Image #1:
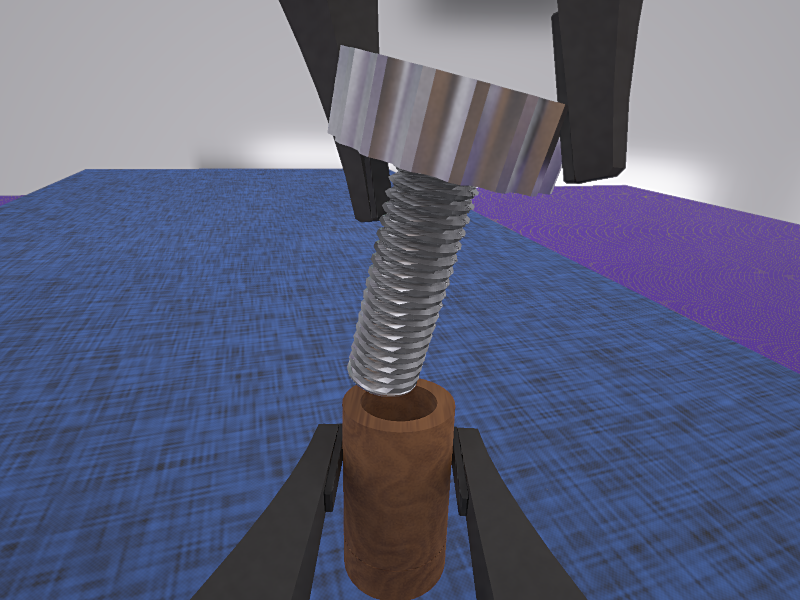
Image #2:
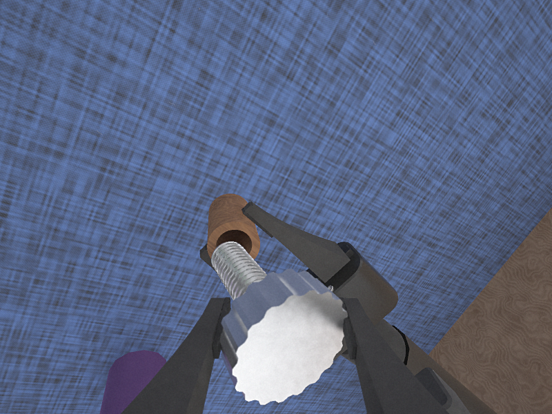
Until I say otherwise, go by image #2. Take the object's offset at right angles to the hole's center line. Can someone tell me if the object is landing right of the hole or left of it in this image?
It's landing left of it.
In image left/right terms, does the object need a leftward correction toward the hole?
No
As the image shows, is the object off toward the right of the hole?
No
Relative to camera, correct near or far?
Near
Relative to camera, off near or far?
Far
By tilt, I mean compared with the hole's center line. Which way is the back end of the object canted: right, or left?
It's canted right.
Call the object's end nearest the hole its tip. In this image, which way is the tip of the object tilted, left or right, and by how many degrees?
Left, 17 degrees
